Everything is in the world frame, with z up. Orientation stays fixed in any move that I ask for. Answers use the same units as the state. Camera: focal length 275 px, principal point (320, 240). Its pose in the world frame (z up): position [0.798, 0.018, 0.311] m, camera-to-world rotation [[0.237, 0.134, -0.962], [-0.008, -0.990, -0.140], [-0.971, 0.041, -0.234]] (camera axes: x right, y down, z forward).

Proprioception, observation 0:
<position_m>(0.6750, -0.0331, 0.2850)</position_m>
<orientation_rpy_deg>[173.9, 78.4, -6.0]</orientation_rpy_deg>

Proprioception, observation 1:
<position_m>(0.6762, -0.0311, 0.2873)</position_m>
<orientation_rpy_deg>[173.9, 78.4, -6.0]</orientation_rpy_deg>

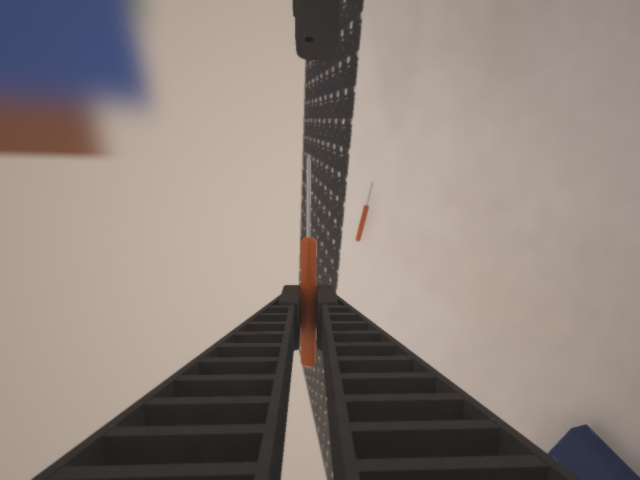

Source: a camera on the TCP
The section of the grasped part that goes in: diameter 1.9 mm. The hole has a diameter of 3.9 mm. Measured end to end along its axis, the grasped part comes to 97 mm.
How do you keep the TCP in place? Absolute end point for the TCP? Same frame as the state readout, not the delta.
(0.6762, -0.0311, 0.2873)
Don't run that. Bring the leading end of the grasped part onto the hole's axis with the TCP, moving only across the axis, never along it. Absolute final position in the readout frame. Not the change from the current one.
(0.6754, -0.0311, 0.2871)
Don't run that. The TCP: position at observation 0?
(0.6750, -0.0331, 0.2850)
